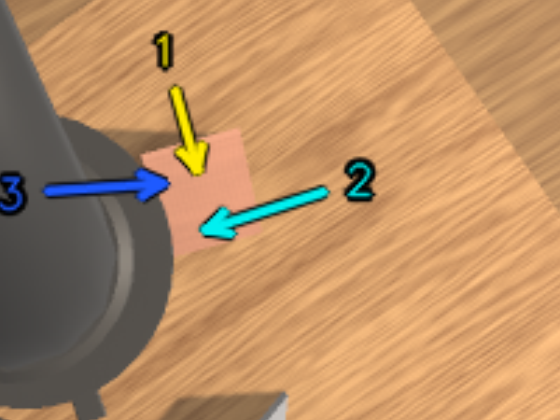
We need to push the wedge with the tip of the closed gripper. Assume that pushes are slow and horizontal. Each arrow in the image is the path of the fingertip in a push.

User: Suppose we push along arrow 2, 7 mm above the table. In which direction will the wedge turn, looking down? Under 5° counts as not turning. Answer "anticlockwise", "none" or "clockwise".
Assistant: clockwise
